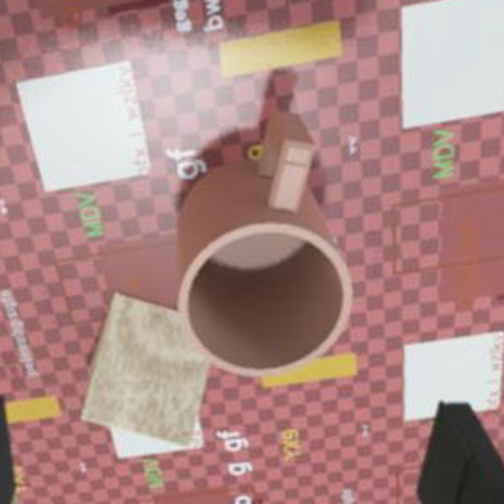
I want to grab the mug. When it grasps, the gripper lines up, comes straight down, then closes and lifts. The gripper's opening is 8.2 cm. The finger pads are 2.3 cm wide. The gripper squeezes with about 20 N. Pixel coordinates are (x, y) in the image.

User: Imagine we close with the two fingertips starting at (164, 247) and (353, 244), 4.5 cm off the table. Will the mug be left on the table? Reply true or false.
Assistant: false
